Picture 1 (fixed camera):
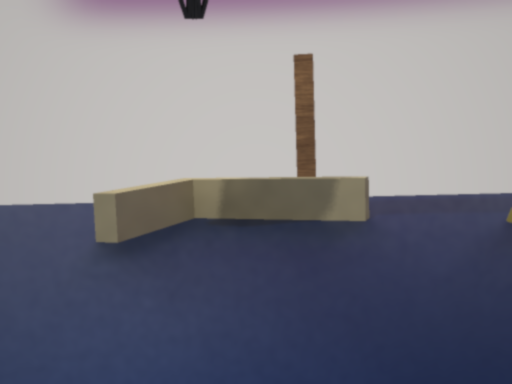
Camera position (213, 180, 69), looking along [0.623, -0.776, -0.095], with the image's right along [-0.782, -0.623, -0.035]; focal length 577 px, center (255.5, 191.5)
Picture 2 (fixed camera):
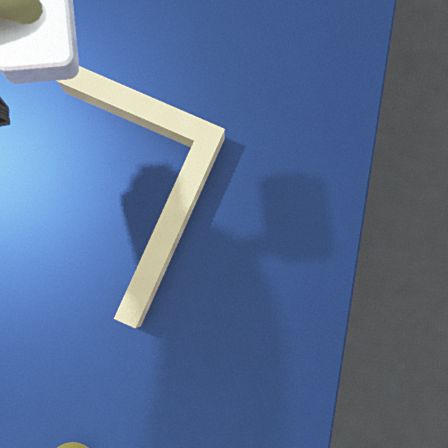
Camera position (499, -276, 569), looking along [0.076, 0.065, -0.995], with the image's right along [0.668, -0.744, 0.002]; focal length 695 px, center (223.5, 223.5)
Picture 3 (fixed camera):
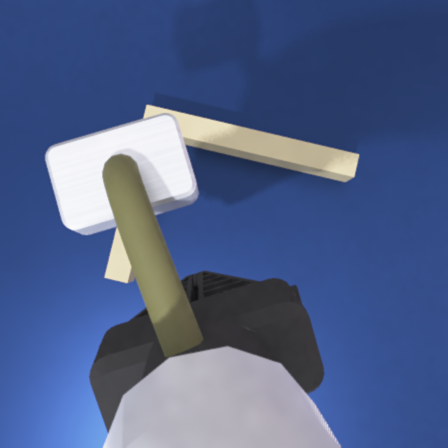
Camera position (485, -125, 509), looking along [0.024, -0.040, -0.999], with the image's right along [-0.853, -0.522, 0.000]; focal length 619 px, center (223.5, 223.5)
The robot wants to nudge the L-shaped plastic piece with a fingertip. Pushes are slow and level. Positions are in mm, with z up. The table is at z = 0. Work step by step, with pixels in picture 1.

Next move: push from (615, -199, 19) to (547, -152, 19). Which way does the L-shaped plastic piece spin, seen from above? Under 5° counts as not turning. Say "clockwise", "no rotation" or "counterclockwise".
Center of mass: (221, 201)
Path: (176, 193) to (191, 201)
Looking along the push, its line passes 25 mm right of the center of mass.
Pushing on the right turns it counterclockwise.
Answer: counterclockwise
